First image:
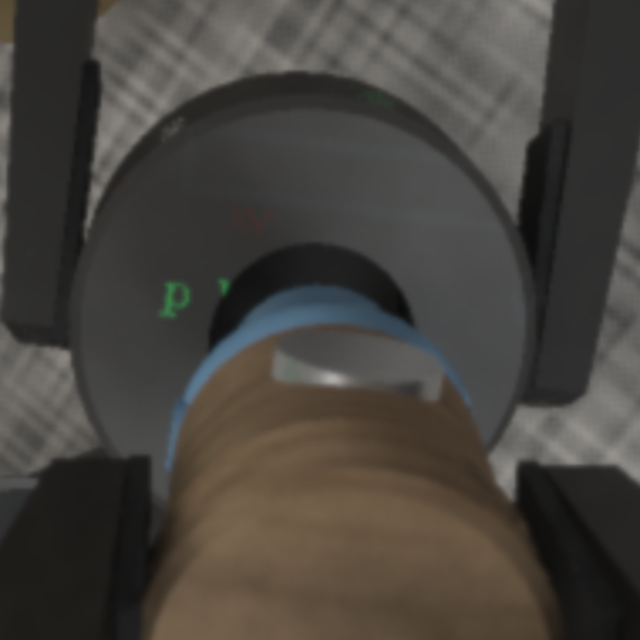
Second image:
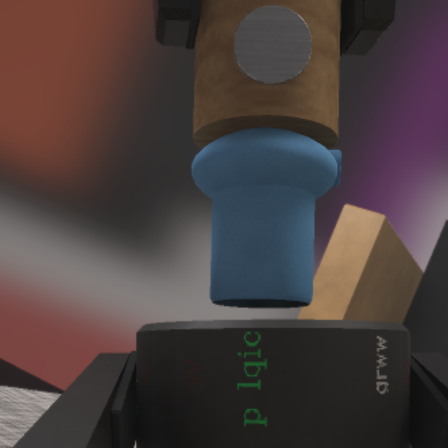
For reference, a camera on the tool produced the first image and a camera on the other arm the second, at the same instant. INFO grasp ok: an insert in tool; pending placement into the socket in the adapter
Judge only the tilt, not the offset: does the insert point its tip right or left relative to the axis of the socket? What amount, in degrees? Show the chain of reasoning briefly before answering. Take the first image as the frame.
Tip at (316, 374)
50 mm back along its center line: (331, 523)
If it were straight, that would be at (347, 512)
The difference has a component of 15.2 px left
At about 10.59 px/mm, that's 15.2 / 10.59 = 1.4 mm
Its rear end leans asin(1.4 / 50) = 2° that way, so its tip points right
So: 2 degrees right
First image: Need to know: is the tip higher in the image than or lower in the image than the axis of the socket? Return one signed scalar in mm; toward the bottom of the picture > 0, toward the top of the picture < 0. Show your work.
Tip at (316, 374), socket at (312, 346)
Gap along the axis ≈ 4.9 mm
Pushed straight in, it lands at (314, 363)
Its miss has a component of 17.4 px toward the bottom of the picture
Scale that way ≈ 7.94 px/mm
Offset = 17.4 / 7.94 = 2.2 mm
So: +2.2
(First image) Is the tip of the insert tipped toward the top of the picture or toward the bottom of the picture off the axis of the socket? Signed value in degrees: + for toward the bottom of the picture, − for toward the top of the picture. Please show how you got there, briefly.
Tip at (316, 374)
50 mm back along its center line: (331, 523)
If it were straight, that would be at (347, 512)
The difference has a component of 11.0 px toward the bottom of the picture
At about 9.97 px/mm, that's 11.0 / 9.97 = 1.1 mm
Its rear end leans asin(1.1 / 50) = 1° that way, so its tip points toward the top of the picture
So: -1
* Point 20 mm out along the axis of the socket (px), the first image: (322, 390)
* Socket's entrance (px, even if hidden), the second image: (264, 325)
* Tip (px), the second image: (260, 303)
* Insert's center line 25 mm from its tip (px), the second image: (263, 190)
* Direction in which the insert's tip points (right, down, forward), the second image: [-0.03, 1.00, -0.01]
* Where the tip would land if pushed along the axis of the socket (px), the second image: (260, 326)
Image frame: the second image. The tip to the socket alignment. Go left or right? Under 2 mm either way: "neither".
neither
